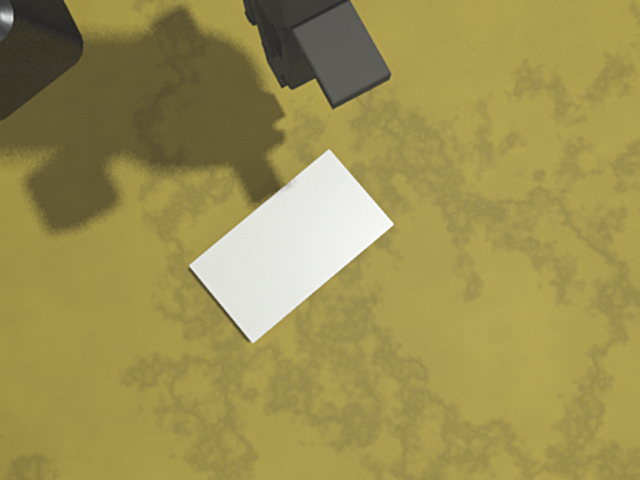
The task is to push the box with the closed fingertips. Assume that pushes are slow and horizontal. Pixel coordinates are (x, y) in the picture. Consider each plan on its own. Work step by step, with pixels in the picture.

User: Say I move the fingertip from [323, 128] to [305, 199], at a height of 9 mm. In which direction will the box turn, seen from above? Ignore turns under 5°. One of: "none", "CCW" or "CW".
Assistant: Center of mass: [292, 246]
The line of the push goes through the center of mass.
The fingertip meets that side 54° from head-on, so it slides along it, and the force ends up left of the center of mass.
That turns it clockwise.
Answer: CW

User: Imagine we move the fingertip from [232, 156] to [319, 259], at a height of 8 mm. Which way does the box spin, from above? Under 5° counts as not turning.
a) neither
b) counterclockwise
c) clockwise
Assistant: Center of mass: [292, 246]
Looking along the push, its line passes 7 mm left of the center of mass.
Pushing on the left turns it clockwise.
Answer: c

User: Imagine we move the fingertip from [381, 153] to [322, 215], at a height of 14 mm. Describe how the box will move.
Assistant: Center of mass: [292, 246]
The line of the push goes through the center of mass.
That leaves almost no lever to turn it.
Answer: It slides along with almost no turn.

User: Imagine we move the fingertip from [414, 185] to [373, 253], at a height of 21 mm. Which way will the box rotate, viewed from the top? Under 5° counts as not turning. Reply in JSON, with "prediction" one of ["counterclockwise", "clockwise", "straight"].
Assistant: Center of mass: [292, 246]
Looking along the push, its line passes 41 mm left of the center of mass.
Pushing on the left turns it clockwise.
Answer: {"prediction": "clockwise"}

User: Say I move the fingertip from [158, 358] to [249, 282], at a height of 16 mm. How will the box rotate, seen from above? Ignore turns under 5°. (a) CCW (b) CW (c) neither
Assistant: Center of mass: [292, 246]
The line of the push goes through the center of mass.
That leaves almost no lever to turn it.
Answer: c
